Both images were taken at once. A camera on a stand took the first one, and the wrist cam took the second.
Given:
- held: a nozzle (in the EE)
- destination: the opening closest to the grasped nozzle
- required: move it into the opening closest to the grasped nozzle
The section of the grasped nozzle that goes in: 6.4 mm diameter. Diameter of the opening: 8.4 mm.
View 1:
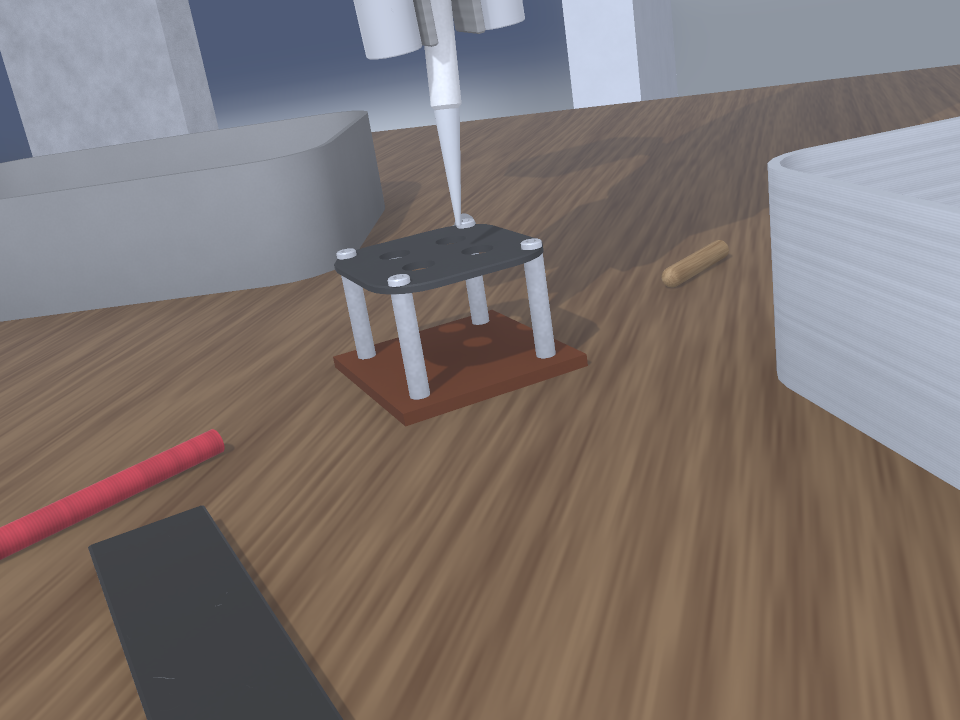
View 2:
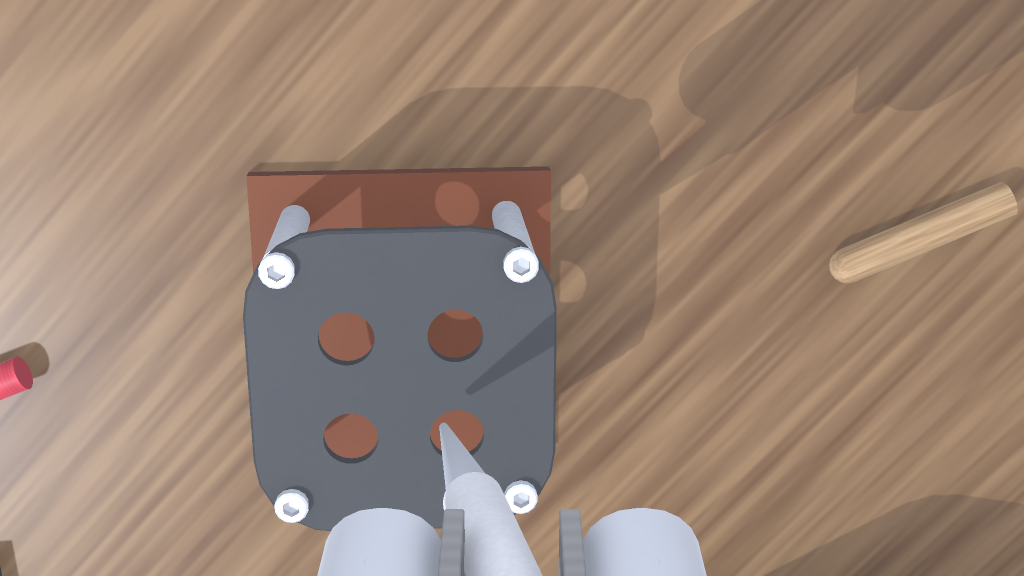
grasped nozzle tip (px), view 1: [458, 225]
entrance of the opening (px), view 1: [477, 249]
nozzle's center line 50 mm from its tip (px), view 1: [437, 19]
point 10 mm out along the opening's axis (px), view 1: [471, 211]
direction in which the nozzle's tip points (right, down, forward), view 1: [0.10, 0.97, 0.22]
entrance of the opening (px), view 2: [457, 435]
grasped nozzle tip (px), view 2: [443, 426]
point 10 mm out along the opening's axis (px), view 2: [459, 463]
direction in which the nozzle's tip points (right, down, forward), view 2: [-0.18, -0.20, 0.96]
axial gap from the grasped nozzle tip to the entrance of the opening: 6.3 mm
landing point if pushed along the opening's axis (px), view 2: [442, 409]
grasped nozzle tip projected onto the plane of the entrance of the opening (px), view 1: [462, 249]
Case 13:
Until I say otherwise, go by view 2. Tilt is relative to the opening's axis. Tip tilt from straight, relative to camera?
6° away from the camera.
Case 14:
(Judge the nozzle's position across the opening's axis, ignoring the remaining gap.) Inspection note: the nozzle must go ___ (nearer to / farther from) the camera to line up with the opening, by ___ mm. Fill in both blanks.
Farther from, 4.4 mm
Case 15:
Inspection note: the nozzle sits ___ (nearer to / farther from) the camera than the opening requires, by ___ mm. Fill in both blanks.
Nearer to, 4.4 mm
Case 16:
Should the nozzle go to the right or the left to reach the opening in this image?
The right
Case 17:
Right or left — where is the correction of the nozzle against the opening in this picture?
Right
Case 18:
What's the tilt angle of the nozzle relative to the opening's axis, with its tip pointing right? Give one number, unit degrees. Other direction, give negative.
-6
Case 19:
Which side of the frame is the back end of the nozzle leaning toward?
Right
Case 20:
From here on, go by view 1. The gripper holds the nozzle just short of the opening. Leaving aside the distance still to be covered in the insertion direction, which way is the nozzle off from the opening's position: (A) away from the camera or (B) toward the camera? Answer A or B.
A
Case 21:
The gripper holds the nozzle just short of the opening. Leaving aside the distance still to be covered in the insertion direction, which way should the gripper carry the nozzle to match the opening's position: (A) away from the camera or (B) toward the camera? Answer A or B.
B
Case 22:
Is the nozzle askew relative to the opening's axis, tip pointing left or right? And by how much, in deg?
left, 3°
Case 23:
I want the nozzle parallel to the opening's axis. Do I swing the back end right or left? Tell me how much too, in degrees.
left, 3°
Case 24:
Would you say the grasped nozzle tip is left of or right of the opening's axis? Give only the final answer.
left
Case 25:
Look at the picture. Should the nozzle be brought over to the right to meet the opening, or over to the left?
right
